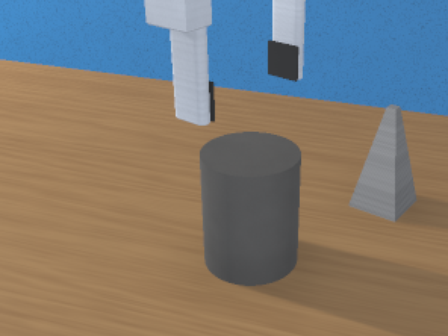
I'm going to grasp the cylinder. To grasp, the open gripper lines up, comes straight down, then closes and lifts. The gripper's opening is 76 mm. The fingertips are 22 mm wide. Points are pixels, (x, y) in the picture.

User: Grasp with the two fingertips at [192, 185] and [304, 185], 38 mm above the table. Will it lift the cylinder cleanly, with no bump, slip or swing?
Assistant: No.
